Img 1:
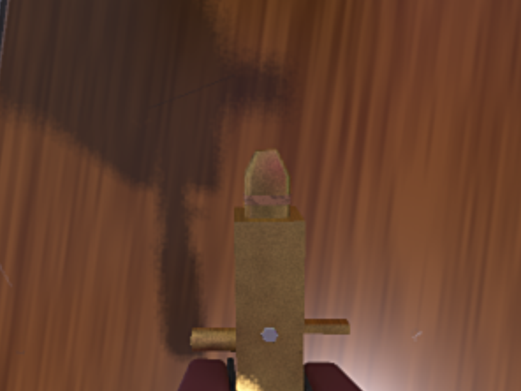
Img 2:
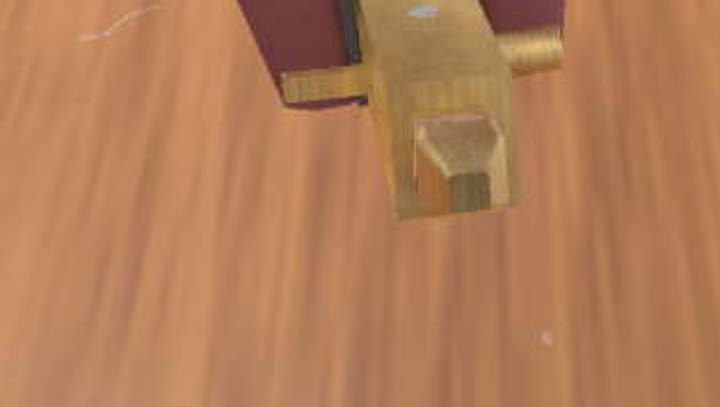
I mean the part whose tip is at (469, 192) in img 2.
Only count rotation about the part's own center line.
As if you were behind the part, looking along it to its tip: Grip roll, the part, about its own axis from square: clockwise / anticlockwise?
anticlockwise
